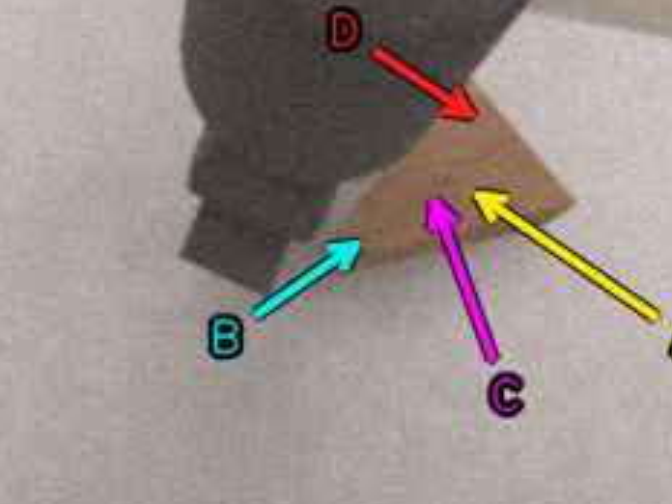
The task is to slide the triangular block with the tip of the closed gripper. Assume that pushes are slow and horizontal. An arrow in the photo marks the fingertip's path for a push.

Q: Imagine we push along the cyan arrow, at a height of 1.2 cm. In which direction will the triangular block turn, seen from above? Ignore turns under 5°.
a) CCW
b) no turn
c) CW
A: b
